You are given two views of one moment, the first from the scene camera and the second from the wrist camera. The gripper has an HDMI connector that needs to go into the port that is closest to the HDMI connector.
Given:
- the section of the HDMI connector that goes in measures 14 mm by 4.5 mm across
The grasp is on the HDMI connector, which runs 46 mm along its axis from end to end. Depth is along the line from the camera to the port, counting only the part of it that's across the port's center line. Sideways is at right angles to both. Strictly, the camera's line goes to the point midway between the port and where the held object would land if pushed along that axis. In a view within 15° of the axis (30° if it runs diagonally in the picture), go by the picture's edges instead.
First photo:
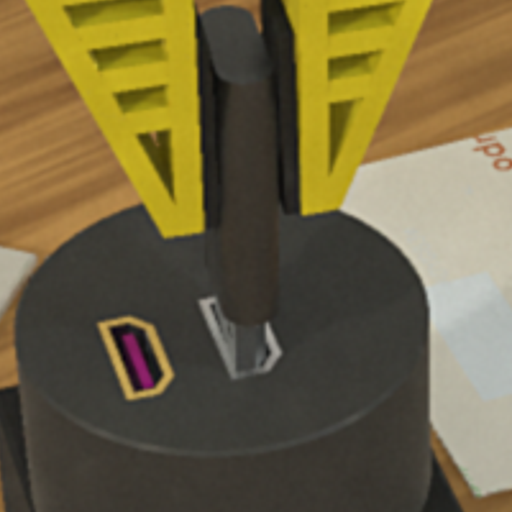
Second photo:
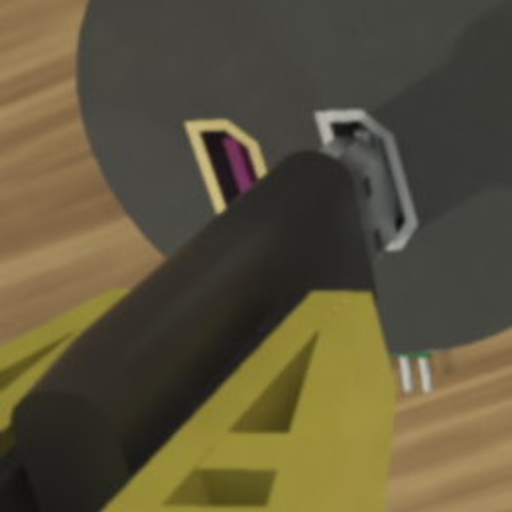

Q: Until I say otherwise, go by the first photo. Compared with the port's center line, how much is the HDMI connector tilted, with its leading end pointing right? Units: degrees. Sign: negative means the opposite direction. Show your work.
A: Leading end at (241, 338)
30 mm back along its center line: (237, 151)
If it were straight, that would be at (231, 156)
The difference has a component of 6.3 px right
At about 7.92 px/mm, that's 6.3 / 7.92 = 0.8 mm
Its tail end leans asin(0.8 / 30) = 2° that way, so its leading end points left
=> -2

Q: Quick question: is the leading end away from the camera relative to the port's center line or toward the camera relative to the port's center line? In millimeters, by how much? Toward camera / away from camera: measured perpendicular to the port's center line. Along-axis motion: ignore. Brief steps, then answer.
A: The first photo: leading end at (241, 338), port at (242, 333)
The second photo: leading end at (368, 194), port at (371, 181)
Let g be the gap along the axis, d the offset away from the first photo's camera, and s the offset to the right in the first photo
s ≈ -0.1 mm
In the first photo it looks -0.6 mm out along the axis: 0.77 g + 0.64 d = -0.6
In the second photo it looks 1.2 mm out along the axis: 0.62 g - 0.63 d - 0.46 s = 1.2
Solving: g = 0.4 mm, d = -1.4 mm
=> Toward, 1.4 mm

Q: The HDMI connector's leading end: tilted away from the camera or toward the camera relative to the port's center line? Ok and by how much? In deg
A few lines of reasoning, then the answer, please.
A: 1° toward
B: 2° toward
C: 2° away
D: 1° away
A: If it were straight, the HDMI connector would be seen about 50° from end-on
It's seen about 52° from end-on
Its tail end leans 52 - 50 = 2° away from the camera, so its leading end points toward the camera
=> B

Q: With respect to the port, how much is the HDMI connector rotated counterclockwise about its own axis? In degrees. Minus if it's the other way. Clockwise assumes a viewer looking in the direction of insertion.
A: -4
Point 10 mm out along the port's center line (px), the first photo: (239, 275)
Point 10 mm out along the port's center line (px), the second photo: (325, 230)
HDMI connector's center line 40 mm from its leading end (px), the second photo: (139, 439)
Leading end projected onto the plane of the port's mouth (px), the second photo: (370, 193)
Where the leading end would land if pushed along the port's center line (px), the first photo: (242, 340)
